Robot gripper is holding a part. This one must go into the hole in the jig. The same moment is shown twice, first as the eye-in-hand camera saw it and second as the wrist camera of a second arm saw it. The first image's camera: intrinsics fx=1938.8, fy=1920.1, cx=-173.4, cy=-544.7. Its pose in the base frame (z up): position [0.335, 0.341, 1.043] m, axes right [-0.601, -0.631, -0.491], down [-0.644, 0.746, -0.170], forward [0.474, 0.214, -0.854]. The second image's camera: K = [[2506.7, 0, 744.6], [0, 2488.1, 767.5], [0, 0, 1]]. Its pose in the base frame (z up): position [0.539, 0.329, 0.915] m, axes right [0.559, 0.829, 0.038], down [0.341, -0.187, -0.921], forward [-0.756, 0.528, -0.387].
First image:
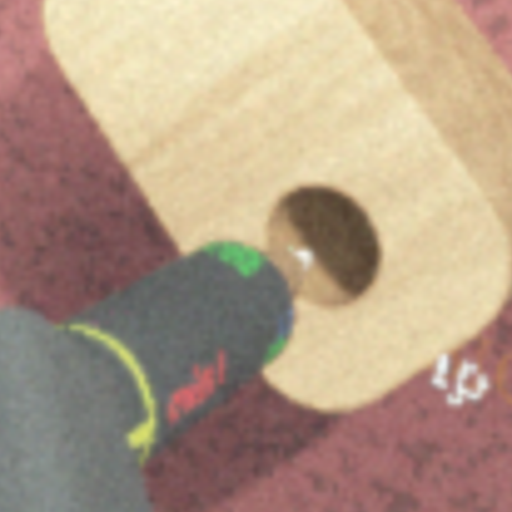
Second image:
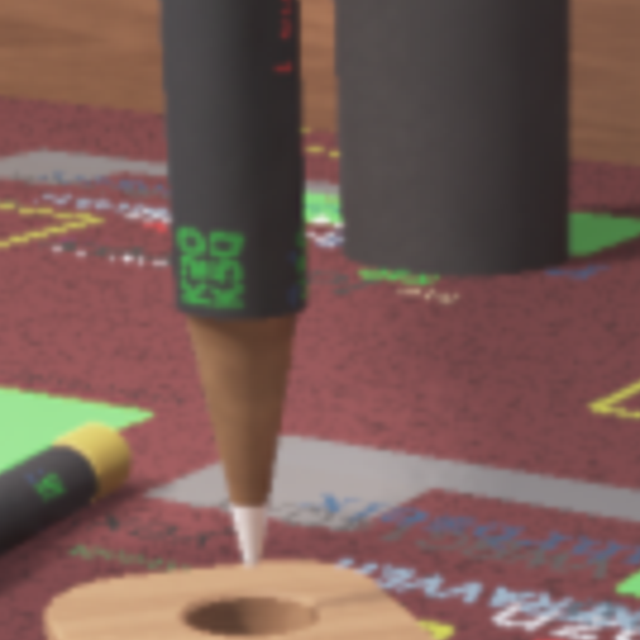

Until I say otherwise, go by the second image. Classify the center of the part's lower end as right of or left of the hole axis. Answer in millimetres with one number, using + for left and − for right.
-0.2

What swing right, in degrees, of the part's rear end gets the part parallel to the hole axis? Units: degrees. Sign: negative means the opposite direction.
0.0

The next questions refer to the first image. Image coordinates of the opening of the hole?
[320, 247]

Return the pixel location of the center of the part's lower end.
[305, 256]

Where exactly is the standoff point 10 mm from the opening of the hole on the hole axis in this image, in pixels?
[291, 266]

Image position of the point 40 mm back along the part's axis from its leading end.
[165, 350]

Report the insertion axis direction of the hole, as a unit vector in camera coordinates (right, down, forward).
[0.49, 0.17, 0.85]

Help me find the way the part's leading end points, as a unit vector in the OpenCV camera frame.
[0.49, 0.17, 0.86]

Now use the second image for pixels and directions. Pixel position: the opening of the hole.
[252, 613]

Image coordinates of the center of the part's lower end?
[252, 565]

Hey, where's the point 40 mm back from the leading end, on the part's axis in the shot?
[233, 92]

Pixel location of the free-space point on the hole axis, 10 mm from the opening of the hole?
[247, 503]

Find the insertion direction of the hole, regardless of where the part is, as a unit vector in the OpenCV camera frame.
[-0.04, 0.92, 0.39]

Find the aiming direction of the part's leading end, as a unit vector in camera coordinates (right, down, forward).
[-0.04, 0.92, 0.39]

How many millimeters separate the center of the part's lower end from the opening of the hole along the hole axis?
4.4 mm

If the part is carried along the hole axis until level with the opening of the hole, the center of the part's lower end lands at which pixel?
[254, 613]

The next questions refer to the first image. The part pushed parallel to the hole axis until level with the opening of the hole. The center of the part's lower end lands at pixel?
[318, 248]
